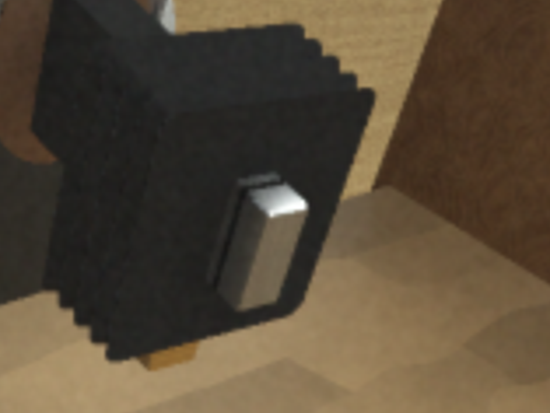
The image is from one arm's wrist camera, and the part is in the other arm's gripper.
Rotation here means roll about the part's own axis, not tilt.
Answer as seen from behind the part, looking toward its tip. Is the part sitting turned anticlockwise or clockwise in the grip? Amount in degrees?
Clockwise, 7 degrees
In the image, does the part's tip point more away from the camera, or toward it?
Toward
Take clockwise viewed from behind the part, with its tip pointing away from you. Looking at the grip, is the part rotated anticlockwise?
No
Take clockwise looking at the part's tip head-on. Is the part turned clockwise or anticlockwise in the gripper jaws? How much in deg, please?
Anticlockwise, 7 degrees
